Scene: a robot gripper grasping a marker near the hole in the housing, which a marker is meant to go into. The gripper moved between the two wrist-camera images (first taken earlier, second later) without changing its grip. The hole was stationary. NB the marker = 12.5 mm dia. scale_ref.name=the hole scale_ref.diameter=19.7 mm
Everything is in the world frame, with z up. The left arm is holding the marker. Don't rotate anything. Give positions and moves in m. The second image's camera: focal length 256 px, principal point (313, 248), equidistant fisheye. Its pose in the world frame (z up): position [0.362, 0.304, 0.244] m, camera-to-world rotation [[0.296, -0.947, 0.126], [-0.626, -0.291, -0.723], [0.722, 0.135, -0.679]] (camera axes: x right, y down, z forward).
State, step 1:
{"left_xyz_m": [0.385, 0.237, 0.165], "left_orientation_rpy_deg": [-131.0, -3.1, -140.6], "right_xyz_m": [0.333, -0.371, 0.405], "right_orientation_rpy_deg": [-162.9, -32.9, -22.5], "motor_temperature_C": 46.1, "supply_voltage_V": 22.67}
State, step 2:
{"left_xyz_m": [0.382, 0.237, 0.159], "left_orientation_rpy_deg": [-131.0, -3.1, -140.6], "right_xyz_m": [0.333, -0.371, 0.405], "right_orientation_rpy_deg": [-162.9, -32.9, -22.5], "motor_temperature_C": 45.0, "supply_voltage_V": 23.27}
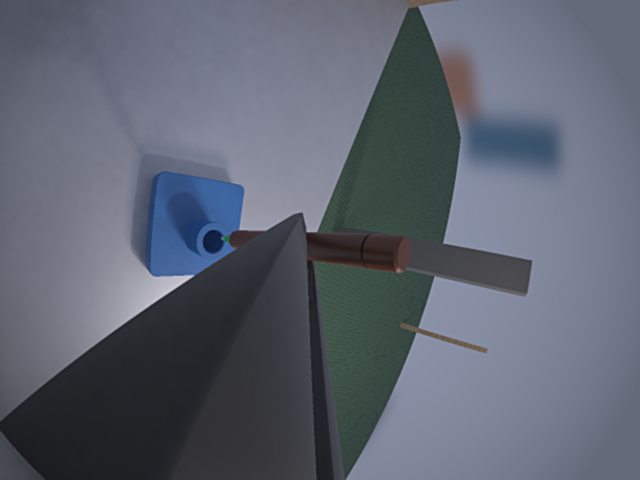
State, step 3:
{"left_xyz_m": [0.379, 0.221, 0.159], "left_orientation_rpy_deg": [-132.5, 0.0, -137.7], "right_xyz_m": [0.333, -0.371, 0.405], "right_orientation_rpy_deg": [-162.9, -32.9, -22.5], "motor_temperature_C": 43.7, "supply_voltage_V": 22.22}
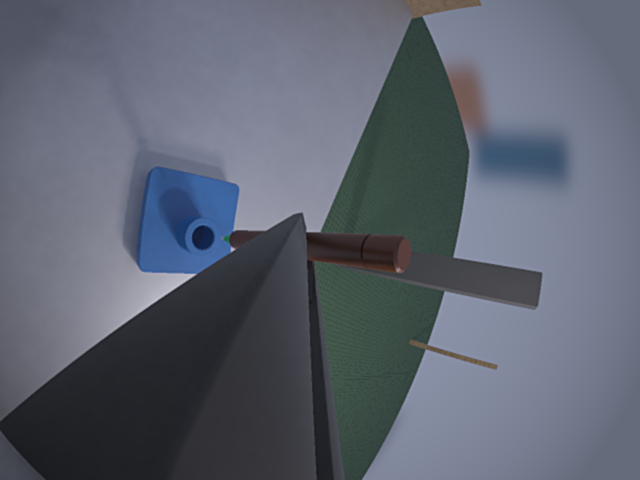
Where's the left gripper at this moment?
[0.379, 0.221, 0.159]
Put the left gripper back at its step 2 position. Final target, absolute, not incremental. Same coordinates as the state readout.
[0.382, 0.237, 0.159]
